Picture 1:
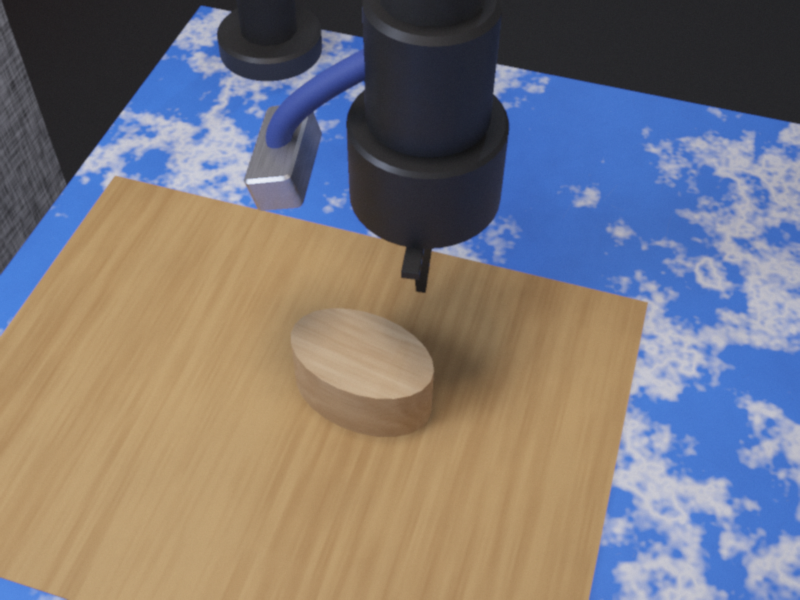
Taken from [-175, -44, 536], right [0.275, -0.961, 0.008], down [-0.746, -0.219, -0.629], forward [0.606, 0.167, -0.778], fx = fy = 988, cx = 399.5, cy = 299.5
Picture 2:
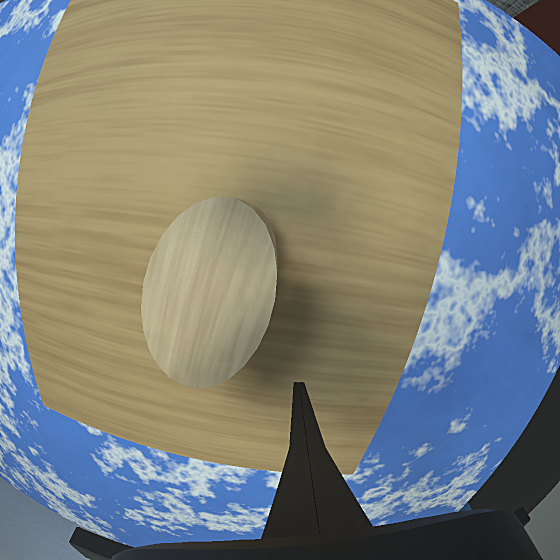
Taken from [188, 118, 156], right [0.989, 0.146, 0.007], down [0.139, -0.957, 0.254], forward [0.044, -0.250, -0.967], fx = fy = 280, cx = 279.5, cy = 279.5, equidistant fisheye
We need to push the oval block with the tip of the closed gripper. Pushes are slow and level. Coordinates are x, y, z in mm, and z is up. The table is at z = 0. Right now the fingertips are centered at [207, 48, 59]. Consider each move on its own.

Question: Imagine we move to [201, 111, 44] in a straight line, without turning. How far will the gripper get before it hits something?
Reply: All the way

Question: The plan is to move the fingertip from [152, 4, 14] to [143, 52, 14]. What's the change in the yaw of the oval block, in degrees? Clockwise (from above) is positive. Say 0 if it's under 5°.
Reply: 14

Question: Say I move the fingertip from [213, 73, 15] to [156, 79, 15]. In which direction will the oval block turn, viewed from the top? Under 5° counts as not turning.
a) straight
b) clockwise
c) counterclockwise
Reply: c

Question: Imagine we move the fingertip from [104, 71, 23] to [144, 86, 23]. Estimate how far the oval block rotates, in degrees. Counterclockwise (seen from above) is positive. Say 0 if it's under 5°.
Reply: -14

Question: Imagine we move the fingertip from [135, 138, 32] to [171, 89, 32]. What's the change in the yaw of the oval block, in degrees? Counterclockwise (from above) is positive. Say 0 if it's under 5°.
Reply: -20

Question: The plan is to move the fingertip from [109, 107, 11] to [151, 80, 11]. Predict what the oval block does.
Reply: It slides along with almost no turn.
